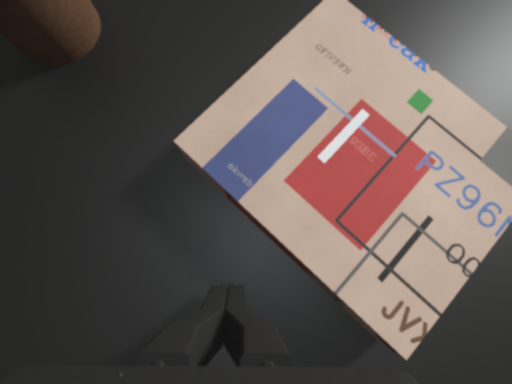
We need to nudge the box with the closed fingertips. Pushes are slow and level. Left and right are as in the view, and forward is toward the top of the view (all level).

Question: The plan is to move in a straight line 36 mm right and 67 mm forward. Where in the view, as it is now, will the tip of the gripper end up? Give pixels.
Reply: [290, 180]

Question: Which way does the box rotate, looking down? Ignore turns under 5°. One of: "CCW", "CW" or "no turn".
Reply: CW

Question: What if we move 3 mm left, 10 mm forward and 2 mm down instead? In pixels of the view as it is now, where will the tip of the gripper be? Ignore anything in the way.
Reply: [222, 280]

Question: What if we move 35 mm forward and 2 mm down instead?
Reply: [229, 236]

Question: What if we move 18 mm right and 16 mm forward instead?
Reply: [260, 270]
